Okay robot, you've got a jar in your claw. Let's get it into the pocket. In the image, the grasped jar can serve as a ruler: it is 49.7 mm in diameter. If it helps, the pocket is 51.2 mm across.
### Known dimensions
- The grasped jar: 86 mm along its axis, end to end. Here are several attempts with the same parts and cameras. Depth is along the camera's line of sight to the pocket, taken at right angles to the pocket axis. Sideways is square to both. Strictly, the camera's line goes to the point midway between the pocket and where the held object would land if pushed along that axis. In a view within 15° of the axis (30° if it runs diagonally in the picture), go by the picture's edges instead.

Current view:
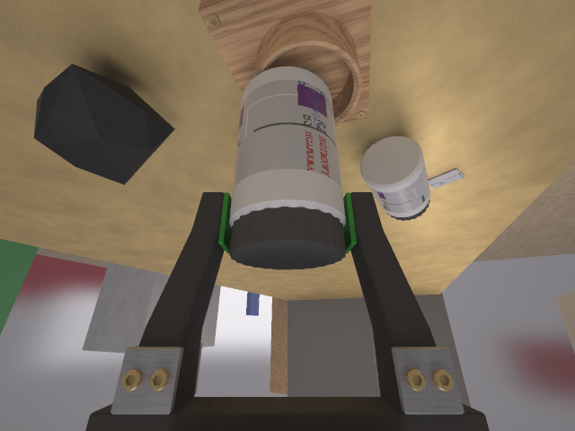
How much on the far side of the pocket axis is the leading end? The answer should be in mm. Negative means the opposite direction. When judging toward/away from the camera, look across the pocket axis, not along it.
+2.7
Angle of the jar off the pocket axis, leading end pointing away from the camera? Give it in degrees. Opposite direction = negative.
0.0
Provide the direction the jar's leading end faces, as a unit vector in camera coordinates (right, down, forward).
[-0.01, -0.91, 0.41]

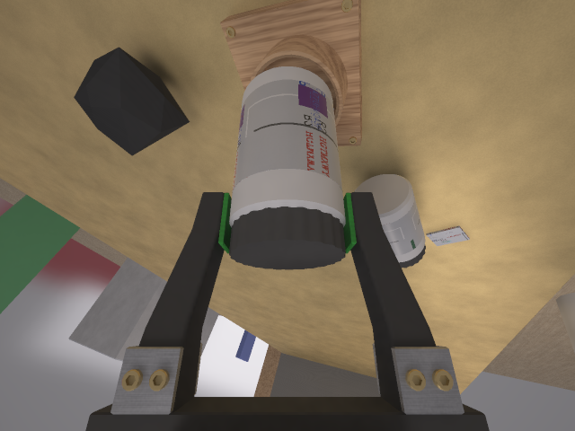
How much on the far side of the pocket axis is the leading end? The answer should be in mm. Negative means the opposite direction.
-6.2
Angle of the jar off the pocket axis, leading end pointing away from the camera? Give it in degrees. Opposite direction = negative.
-4.6
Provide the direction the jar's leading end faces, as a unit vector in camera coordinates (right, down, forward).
[0.00, -0.91, 0.41]

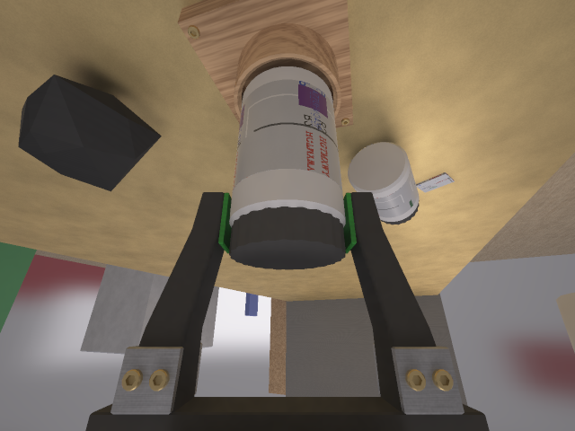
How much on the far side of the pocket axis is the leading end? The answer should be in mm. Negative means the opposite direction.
0.0
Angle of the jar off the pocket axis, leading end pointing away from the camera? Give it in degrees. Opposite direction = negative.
0.0
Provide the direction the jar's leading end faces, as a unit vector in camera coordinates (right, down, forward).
[0.00, -0.91, 0.41]

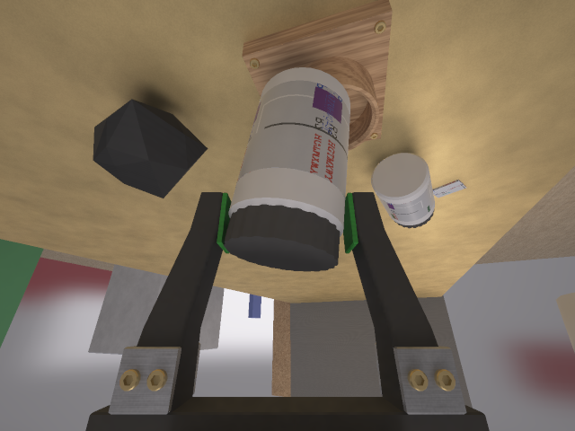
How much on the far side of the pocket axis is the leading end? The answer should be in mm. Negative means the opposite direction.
-21.8
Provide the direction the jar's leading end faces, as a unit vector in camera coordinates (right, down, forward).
[0.15, -0.90, 0.41]
